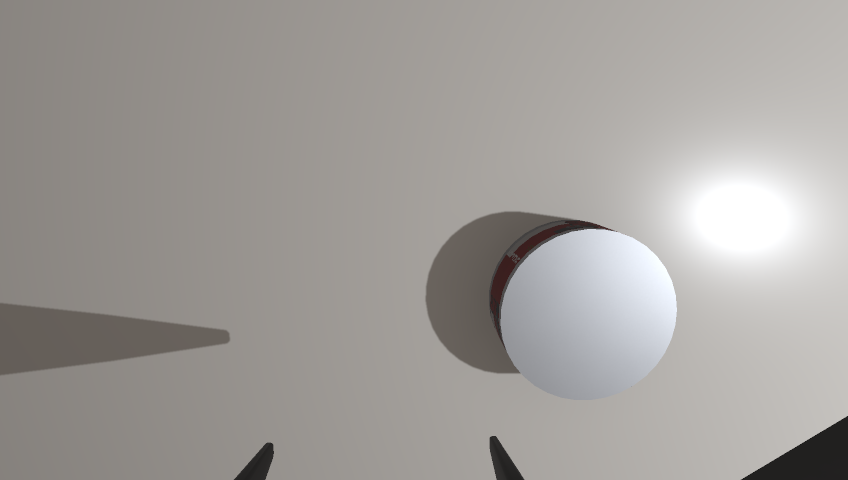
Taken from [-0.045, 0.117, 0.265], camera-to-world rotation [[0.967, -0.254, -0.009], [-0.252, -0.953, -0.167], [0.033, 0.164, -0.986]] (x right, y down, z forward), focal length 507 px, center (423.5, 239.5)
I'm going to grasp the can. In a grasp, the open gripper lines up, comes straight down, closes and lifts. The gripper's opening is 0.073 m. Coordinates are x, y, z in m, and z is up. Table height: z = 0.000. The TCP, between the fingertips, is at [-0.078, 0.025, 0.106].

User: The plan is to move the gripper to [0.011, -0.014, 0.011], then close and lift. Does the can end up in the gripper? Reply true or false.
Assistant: false

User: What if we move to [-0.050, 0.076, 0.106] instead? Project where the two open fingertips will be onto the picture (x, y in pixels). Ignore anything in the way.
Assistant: [309, 286] and [536, 282]

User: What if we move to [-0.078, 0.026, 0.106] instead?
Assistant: [272, 446] and [488, 440]

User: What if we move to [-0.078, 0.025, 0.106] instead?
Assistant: [273, 449] and [489, 442]

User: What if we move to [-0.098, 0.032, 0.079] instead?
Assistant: [236, 405] and [424, 400]

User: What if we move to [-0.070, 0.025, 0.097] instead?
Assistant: [300, 428] and [505, 422]
